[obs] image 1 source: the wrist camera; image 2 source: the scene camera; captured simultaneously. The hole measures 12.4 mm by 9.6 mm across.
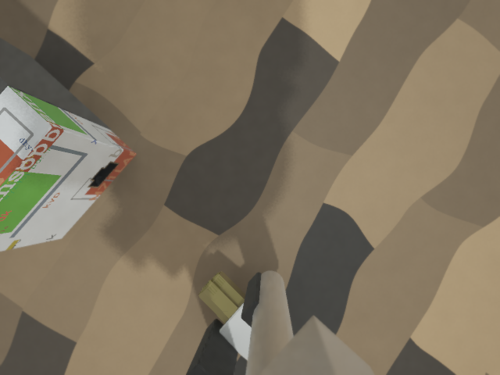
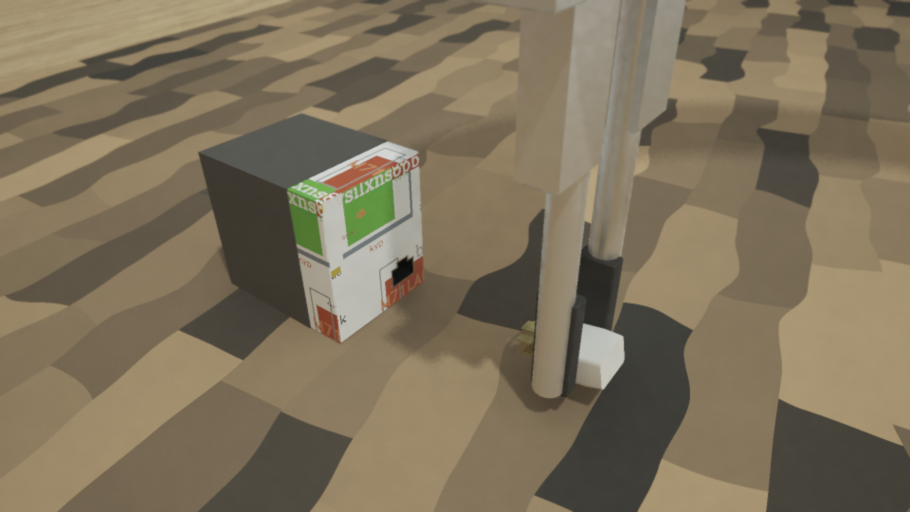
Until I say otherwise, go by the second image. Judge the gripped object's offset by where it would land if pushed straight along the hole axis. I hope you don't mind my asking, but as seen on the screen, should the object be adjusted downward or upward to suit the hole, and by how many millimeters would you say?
Upward, 2.9 mm

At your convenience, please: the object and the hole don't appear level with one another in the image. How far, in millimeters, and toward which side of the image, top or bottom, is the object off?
Toward the bottom, 2.9 mm

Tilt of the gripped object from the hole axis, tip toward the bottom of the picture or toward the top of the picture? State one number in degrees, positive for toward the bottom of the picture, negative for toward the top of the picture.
7.7

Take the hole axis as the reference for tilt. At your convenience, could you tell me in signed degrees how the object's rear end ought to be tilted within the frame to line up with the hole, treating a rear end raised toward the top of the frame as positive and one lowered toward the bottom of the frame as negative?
-7.7°

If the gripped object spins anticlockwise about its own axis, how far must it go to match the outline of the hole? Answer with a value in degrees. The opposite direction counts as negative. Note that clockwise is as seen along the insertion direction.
-1.0

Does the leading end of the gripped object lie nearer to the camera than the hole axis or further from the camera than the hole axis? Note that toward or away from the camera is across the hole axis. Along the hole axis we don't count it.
nearer

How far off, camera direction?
1.7 mm too close to the camera.

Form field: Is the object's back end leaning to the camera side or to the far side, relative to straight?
The back end leans 7.3° to the camera side.

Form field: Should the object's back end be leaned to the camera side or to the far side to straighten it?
The back end should be leaned 7.3° to the far side.

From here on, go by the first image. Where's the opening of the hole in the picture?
[103, 174]

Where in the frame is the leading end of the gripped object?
[210, 282]

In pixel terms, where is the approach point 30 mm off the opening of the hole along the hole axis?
[158, 225]

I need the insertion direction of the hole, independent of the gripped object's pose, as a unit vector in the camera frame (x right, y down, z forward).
[-0.74, -0.67, 0.05]

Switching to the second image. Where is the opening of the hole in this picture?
[402, 271]

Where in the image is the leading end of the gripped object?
[526, 337]

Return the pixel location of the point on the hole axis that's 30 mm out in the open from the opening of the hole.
[462, 299]

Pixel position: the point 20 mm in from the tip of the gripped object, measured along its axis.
[577, 352]

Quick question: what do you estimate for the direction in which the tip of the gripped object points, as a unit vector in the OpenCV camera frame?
[-0.78, -0.17, 0.60]

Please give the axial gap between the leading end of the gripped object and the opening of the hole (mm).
60.2

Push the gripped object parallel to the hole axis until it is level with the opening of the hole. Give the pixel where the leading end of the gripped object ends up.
[397, 277]

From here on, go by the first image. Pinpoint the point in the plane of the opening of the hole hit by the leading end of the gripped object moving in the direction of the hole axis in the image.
[99, 181]

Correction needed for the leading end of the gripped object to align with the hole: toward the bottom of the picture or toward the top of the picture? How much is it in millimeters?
2.9 mm up

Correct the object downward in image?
No
